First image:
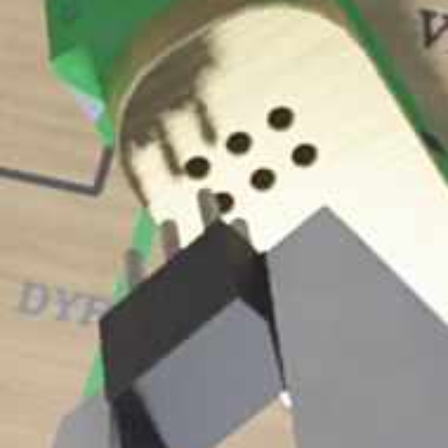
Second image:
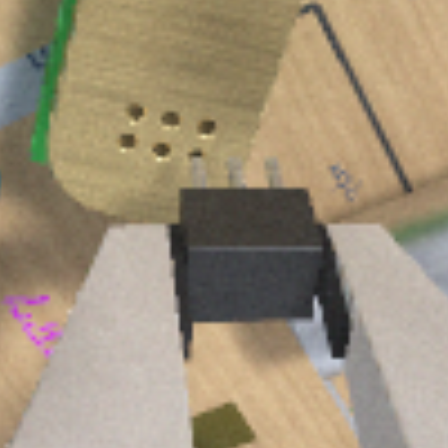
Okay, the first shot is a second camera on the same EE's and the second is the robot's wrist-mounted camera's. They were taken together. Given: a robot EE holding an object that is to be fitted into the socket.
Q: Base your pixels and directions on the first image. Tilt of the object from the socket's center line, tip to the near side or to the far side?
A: Near side
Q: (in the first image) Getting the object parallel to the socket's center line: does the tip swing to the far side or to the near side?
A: Far side
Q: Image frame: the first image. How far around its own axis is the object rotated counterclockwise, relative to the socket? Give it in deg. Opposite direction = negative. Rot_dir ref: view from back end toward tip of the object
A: 13
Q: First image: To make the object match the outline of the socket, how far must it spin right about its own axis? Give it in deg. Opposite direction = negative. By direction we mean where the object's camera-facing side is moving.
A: 13
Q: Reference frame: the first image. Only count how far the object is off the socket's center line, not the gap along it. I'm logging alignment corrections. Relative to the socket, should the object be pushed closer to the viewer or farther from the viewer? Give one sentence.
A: It should be pushed closer to the viewer.
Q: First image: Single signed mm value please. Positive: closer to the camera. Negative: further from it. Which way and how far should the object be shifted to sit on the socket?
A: 3
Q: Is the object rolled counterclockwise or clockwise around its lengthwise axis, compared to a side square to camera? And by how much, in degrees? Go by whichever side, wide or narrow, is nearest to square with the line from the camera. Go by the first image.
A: Counterclockwise, 34°
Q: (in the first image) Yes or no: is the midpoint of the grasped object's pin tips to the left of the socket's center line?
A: Yes
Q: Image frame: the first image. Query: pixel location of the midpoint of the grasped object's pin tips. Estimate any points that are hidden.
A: (185, 240)
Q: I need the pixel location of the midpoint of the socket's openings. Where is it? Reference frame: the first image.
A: (251, 162)
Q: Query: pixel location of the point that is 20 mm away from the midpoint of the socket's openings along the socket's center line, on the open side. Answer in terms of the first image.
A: (282, 251)
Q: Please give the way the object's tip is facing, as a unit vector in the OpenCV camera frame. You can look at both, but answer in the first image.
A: [0.00, -0.50, 0.87]
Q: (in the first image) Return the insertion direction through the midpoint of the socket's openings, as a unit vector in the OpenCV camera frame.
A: [-0.01, -0.44, 0.90]
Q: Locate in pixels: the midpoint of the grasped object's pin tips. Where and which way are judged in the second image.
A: (232, 178)
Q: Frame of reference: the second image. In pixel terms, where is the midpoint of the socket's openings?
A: (166, 136)
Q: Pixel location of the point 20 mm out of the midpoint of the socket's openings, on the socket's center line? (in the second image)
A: (166, 220)
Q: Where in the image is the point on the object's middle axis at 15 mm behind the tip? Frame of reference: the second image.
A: (244, 241)
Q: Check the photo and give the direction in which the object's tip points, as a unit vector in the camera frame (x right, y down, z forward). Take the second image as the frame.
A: [0.00, -0.50, 0.87]
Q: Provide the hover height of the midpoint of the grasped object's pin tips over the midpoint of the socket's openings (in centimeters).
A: 0.8 cm
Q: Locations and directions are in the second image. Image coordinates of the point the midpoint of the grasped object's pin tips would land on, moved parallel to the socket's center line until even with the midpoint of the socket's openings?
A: (230, 148)
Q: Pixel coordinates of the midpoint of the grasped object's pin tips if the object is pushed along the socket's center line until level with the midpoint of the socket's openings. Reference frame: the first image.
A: (177, 208)
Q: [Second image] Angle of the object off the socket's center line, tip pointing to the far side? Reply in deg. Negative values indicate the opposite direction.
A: 2
